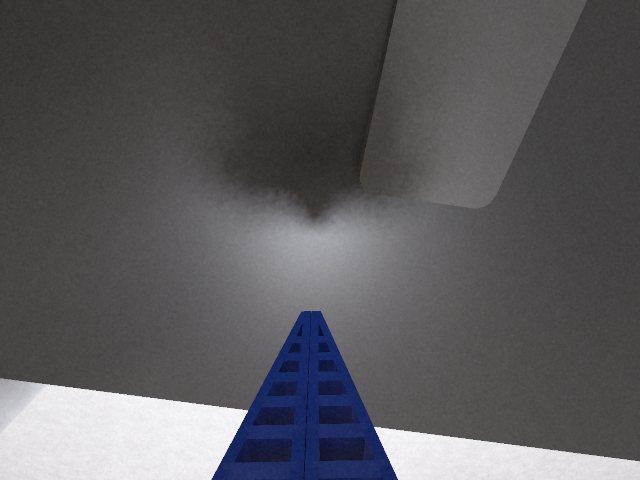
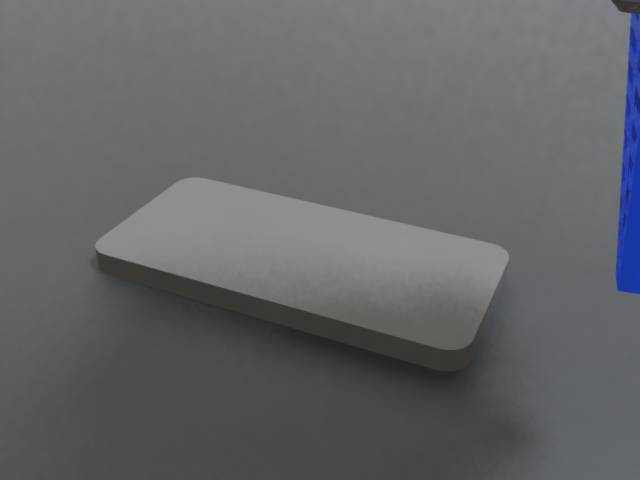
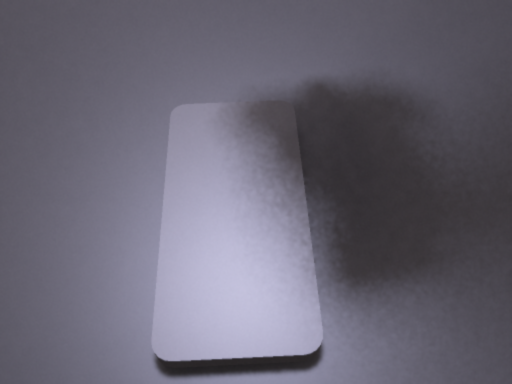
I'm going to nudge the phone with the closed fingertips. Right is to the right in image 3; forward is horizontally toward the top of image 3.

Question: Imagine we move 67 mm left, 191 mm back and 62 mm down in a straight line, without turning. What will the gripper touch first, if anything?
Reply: The phone
